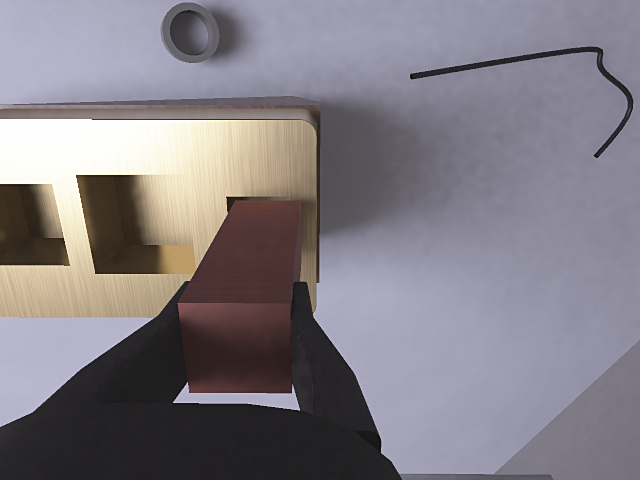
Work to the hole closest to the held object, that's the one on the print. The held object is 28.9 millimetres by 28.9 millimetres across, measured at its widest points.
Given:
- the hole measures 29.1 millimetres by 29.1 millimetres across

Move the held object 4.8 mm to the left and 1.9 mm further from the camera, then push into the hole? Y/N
Yes. It's already straight, so go ahead.
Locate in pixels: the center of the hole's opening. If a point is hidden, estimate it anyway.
(259, 226)
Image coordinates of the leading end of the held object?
(269, 230)
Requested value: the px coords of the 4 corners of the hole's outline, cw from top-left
(226, 196), (290, 196), (291, 255), (230, 255)
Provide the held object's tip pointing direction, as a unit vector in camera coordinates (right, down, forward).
[0.01, -0.37, 0.93]
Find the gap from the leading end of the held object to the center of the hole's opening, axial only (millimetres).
6.5 mm
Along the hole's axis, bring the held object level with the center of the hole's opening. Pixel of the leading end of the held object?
(270, 226)
